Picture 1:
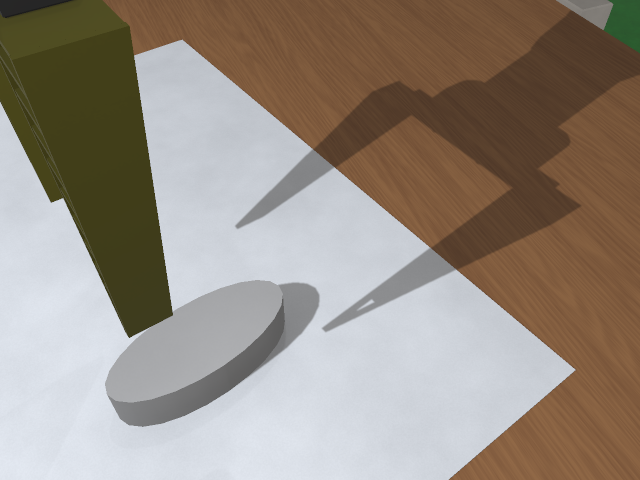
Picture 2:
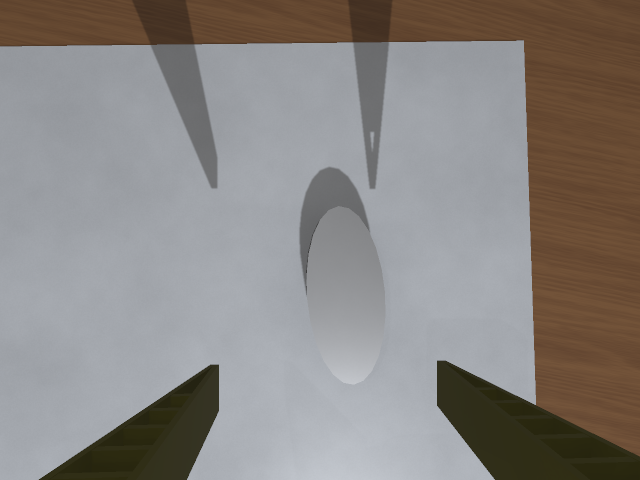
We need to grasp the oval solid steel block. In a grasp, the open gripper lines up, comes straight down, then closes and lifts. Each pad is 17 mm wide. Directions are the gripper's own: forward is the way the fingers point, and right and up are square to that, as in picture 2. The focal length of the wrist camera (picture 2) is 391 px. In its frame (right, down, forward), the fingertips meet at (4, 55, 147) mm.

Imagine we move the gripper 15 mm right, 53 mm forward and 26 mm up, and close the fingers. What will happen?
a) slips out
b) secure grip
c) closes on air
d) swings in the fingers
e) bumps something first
c
